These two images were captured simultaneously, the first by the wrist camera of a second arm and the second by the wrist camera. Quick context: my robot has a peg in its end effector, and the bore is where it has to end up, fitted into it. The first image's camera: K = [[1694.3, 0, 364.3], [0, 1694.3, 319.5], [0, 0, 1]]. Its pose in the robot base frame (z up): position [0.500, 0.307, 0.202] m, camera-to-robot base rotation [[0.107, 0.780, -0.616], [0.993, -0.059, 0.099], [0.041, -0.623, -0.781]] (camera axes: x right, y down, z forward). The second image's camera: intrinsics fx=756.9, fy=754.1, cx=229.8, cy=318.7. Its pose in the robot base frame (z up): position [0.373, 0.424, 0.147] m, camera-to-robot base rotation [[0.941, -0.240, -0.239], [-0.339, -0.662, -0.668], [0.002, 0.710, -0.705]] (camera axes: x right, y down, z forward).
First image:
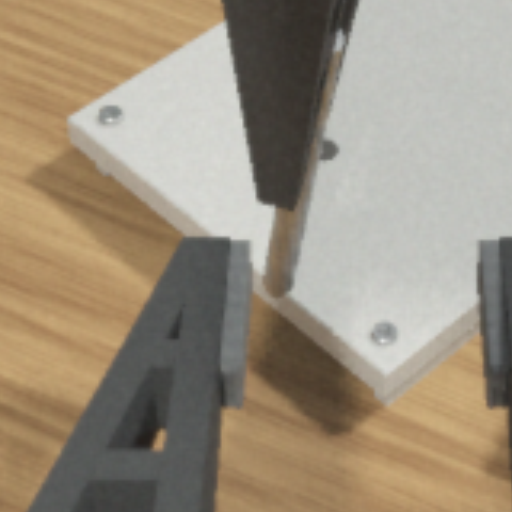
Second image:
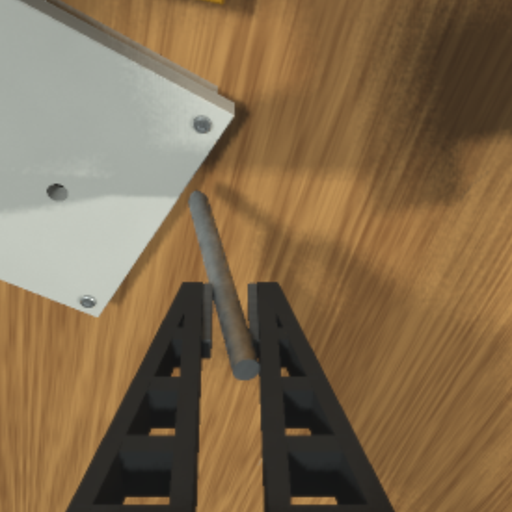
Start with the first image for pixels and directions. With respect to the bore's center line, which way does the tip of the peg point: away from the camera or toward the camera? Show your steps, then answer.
If it were straight, the peg would be seen about 40° from end-on
It's seen about 29° from end-on
Its rear end leans 40 - 29 = 11° toward the camera, so its tip points away from the camera
Answer: away

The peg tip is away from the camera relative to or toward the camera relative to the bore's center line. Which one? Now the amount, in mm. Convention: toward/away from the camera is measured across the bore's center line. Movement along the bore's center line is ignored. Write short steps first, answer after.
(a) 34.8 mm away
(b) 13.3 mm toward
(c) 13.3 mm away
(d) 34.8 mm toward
The first image: tip at (276, 290), bore at (323, 149)
The second image: tip at (196, 196), bore at (57, 192)
Let g be the gap along the axis, d the offset away from the first image's camera, and s the offset to the right in the first image
s ≈ -7.4 mm
In the first image it looks -22.7 mm out along the axis: 0.7 g + 0.72 d + 0.01 s = -22.7
In the second image it looks 32.8 mm across the axis (right is positive): -0.82 d - 0.58 s = 32.8
Solving: g = 3.4 mm, d = -34.8 mm
Answer: d
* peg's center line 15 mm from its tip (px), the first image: (285, 243)
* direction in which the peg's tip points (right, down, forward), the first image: [-0.13, 0.45, 0.88]
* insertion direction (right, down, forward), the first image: [-0.04, 0.62, 0.78]
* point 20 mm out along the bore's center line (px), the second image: (44, 242)
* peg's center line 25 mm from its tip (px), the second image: (211, 248)
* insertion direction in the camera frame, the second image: [0.00, -0.71, 0.70]
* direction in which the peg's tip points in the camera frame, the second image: [-0.17, -0.60, 0.79]
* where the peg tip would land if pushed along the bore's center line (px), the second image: (197, 188)
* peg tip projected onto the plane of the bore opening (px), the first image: (276, 303)

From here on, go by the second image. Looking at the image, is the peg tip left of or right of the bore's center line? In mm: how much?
34.4 mm right

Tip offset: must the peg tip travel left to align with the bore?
yes

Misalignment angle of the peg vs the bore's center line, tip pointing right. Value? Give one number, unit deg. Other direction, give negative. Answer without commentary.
-8
